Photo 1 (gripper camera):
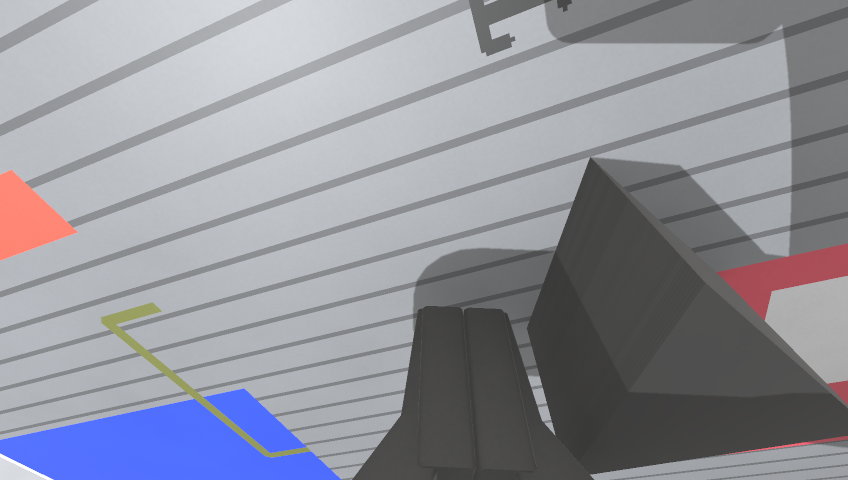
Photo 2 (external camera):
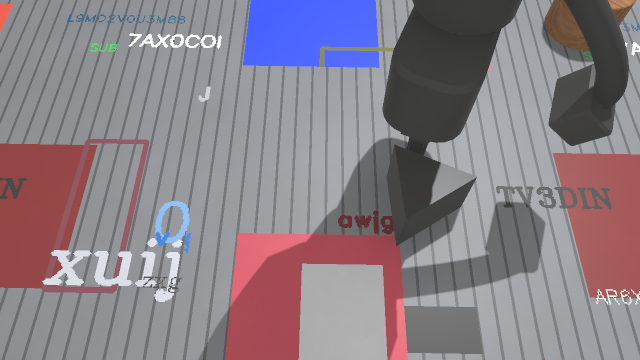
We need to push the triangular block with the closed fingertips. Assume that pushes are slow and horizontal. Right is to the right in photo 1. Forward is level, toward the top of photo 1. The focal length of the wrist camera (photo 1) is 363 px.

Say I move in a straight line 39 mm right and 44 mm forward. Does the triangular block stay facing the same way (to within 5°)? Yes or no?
No

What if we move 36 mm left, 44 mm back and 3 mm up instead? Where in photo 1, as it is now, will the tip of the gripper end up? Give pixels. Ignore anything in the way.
[338, 426]
